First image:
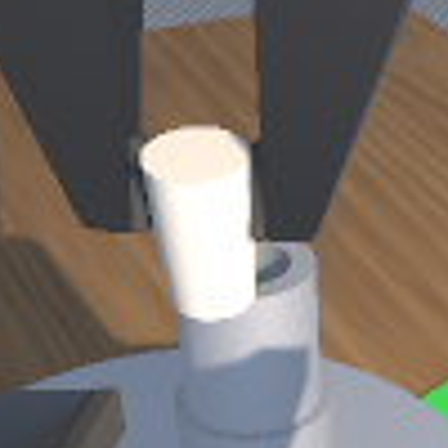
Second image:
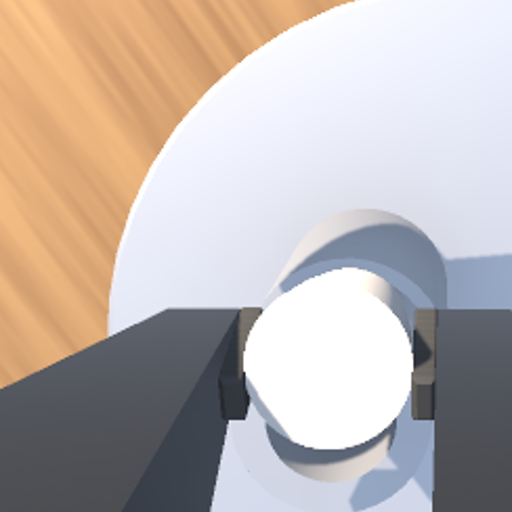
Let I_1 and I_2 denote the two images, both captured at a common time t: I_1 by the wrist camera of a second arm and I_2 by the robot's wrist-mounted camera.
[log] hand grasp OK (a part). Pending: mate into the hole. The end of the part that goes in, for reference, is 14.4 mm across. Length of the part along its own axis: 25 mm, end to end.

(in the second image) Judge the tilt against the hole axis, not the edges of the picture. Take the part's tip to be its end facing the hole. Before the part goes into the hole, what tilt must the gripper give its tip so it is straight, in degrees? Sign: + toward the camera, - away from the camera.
+6.3°
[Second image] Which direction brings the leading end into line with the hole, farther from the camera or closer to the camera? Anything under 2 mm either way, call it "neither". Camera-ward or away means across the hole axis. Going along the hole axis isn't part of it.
Farther
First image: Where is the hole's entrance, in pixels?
(244, 262)
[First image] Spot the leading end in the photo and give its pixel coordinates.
(213, 294)
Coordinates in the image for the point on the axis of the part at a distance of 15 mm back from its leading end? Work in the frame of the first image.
(203, 213)
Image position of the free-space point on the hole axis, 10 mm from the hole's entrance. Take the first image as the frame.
(240, 207)
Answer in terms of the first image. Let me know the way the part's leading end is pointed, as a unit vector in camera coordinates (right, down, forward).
[-0.06, 0.76, 0.65]
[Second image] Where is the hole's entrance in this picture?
(330, 421)
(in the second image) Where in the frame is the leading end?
(350, 325)
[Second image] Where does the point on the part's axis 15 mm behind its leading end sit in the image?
(338, 347)
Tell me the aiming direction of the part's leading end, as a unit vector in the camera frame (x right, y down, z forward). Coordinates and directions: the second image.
[-0.01, -0.11, 0.99]
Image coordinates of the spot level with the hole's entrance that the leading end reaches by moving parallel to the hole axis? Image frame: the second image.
(350, 323)
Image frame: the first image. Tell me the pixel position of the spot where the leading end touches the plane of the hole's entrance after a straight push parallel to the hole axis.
(213, 298)
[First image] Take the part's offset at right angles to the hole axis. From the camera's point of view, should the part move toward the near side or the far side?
Toward the far side.
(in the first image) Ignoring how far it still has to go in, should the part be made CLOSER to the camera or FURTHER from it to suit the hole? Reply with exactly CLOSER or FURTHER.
FURTHER
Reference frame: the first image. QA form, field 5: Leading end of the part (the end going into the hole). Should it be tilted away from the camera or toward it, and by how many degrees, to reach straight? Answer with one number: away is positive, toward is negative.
-6.4°
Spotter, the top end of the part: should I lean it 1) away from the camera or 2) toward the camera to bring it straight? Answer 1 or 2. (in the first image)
1
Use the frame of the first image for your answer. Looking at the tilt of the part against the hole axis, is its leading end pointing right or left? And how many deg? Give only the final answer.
1.4° right
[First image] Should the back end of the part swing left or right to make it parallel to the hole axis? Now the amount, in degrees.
1.4° right
